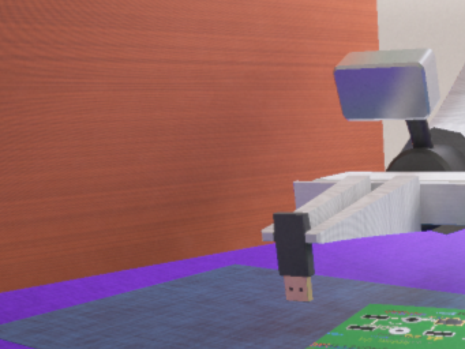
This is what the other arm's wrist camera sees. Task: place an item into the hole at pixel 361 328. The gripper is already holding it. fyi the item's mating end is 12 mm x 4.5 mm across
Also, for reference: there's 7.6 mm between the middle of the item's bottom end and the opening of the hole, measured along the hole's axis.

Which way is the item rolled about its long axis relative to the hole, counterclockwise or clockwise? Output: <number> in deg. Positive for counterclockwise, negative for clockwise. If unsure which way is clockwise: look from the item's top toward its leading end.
-1

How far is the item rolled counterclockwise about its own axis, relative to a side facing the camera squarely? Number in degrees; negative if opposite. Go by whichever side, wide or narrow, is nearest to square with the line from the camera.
-30

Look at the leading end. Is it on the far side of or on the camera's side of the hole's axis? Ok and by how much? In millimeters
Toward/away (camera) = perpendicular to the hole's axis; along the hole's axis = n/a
Far side, 26.7 mm

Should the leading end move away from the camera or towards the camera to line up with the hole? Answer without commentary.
Towards

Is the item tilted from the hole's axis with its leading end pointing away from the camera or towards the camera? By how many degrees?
0°

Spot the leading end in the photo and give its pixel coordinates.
(299, 300)

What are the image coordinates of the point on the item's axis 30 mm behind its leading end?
(292, 235)

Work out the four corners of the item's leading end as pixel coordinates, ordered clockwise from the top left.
(286, 300), (290, 298), (313, 299), (308, 302)

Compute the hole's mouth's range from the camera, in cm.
30.7 cm

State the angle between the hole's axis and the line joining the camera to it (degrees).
73°

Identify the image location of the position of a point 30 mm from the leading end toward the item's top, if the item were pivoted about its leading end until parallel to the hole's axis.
(292, 235)

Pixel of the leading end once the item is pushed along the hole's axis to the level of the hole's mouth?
(301, 315)

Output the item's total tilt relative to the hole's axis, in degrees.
1°
